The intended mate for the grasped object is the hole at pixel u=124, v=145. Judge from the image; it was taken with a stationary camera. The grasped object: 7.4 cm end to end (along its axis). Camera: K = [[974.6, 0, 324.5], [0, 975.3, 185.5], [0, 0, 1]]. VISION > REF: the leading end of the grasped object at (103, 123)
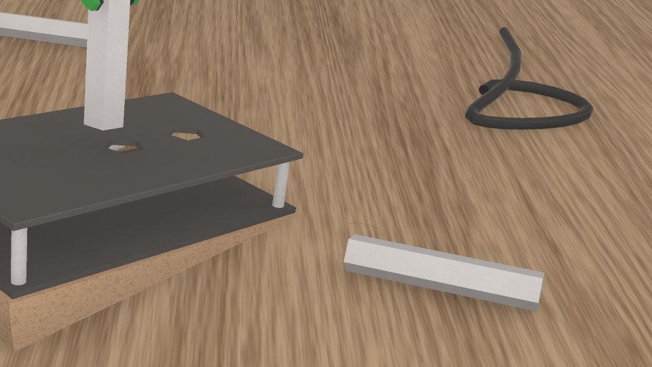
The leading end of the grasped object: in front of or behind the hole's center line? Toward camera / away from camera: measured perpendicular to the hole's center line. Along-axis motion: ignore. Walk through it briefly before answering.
Leading end at (103, 123), hole at (124, 145)
Gap along the axis ≈ 11.8 mm
Pushed straight in, it lands at (102, 152)
Its miss has a component of 7.8 px toward the viewer
Scale that way ≈ 0.93 px/mm
Offset = 7.8 / 0.93 = 8.4 mm
Answer: In front
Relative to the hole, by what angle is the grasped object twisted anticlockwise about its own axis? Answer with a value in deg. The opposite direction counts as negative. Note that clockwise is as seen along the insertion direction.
-2
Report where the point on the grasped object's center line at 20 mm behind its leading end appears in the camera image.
(106, 73)
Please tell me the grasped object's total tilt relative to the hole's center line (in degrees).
0
